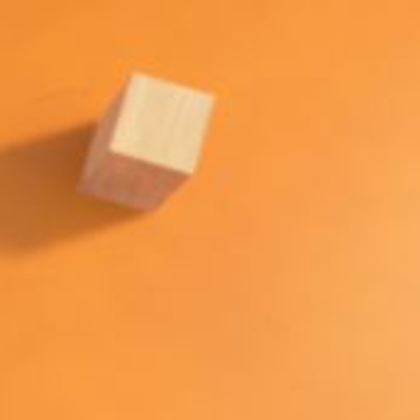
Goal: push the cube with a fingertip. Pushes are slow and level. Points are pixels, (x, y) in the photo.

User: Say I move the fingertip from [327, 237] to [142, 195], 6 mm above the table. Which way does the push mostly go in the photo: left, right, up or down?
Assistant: left

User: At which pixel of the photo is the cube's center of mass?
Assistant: [143, 145]

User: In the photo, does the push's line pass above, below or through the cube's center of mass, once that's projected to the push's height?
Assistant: Below it

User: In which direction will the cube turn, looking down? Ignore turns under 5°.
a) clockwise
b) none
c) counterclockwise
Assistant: a
